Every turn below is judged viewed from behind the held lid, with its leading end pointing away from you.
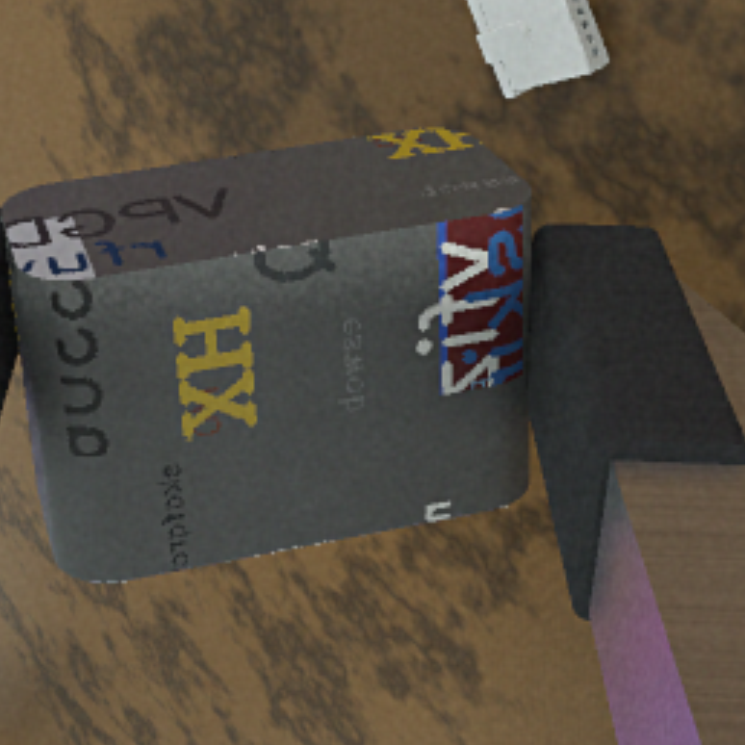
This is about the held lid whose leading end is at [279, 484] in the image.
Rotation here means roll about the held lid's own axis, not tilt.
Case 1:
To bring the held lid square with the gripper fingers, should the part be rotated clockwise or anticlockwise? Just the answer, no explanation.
Clockwise
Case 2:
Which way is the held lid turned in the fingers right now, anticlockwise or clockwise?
Anticlockwise
